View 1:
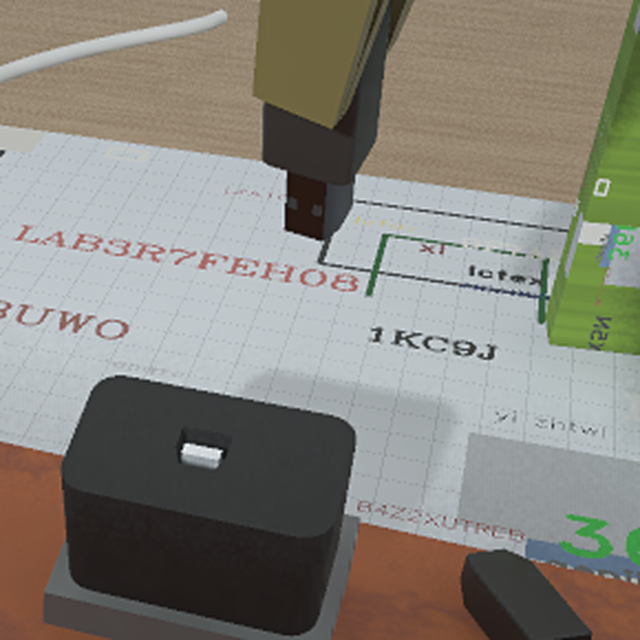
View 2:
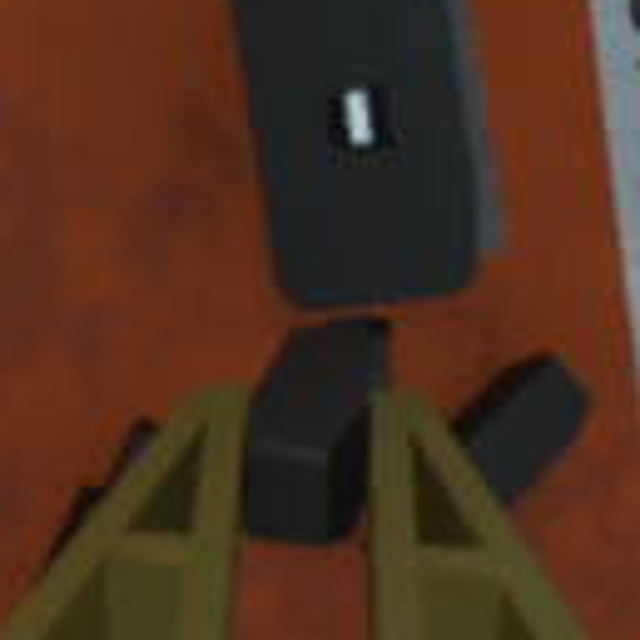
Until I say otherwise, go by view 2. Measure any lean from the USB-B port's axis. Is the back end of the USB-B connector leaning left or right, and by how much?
Left, 5°
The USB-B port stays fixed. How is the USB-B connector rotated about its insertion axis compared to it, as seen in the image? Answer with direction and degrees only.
clockwise 11 degrees
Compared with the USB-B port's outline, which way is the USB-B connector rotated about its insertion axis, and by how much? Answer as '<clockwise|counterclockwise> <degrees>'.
clockwise 11
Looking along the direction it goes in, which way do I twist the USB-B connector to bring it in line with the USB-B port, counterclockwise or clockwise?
Twist it 11° counterclockwise.
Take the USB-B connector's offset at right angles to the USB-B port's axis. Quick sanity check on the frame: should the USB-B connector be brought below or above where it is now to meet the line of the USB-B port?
Above
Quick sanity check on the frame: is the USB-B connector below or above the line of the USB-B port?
Below
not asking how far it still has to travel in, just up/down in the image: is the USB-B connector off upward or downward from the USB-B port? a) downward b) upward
a
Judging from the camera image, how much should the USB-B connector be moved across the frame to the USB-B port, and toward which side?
3 mm toward the left
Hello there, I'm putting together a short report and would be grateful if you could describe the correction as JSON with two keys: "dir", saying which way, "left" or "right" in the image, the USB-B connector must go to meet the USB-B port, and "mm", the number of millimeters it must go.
{"dir": "left", "mm": 3}
